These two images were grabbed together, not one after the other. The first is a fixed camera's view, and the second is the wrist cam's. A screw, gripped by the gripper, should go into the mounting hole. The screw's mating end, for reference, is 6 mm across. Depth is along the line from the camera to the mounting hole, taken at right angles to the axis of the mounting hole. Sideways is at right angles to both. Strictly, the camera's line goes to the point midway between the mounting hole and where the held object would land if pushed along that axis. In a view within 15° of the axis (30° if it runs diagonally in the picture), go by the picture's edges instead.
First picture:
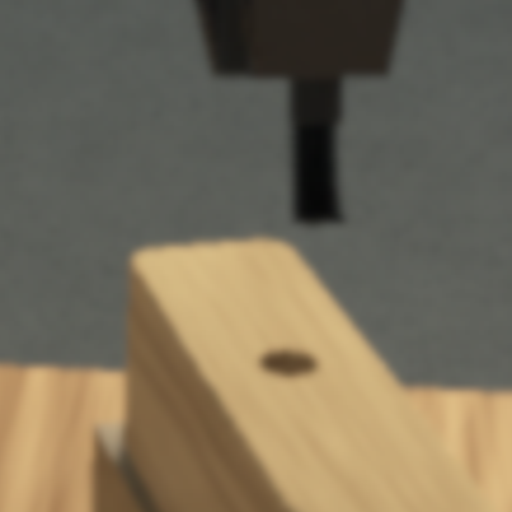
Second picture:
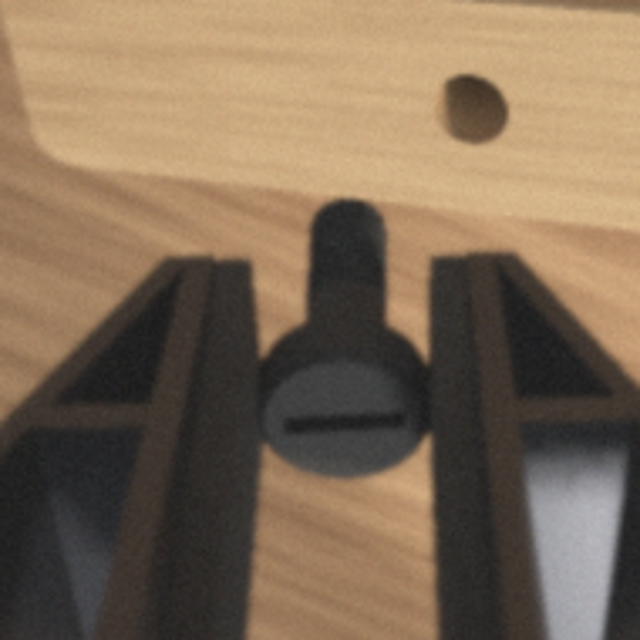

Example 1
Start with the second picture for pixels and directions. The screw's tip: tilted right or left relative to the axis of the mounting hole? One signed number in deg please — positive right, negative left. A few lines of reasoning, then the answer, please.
Tip at [348, 228]
20 mm back along its center line: [343, 404]
If it were straight, that would be at [250, 393]
The difference has a component of 86.8 px right
At about 15.3 px/mm, that's 86.8 / 15.3 = 5.7 mm
Its rear end leans asin(5.7 / 20) = 17° that way, so its tip points left
Final answer: -17

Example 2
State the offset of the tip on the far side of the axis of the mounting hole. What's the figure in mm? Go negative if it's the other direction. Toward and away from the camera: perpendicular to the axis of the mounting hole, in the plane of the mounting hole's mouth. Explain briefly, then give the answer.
The second picture: tip at [348, 228], mounting hole at [470, 109]
The first picture: tip at [319, 222], mounting hole at [288, 363]
Let g be the gap along the axis, d the offset away from the second picture's camera, and s the offset to the right in the second picture
s ≈ -3.8 mm
In the second picture it looks 12.0 mm out along the axis: 0.54 g + 0.84 d + 0.02 s = 12.0
In the first picture it looks 14.3 mm out along the axis: 0.91 g - 0.07 d + 0.41 s = 14.3
Solving: g = 17.7 mm, d = 3.0 mm
Final answer: 3.0
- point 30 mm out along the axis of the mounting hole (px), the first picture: [300, 94]
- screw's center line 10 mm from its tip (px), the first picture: [316, 125]
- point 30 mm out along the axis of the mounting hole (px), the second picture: [355, 322]
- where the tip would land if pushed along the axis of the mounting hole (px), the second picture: [415, 115]
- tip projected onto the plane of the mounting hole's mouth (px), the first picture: [311, 381]

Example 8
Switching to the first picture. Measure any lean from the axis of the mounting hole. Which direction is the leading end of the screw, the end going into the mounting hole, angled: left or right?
right

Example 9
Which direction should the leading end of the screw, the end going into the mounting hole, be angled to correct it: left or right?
left

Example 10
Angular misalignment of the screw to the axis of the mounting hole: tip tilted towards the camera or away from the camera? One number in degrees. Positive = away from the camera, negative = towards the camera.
-17
